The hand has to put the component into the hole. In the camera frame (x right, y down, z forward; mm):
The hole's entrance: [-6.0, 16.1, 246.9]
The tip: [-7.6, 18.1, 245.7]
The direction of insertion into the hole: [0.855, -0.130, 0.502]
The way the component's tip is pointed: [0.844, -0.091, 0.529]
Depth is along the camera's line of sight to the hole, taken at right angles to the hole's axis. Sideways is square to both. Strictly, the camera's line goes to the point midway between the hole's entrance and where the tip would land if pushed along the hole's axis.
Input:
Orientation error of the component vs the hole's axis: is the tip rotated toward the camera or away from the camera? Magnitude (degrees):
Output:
away, 2°

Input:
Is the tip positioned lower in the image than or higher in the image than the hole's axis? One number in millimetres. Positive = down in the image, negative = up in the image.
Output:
+1.7

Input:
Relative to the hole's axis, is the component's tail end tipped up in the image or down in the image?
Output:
up
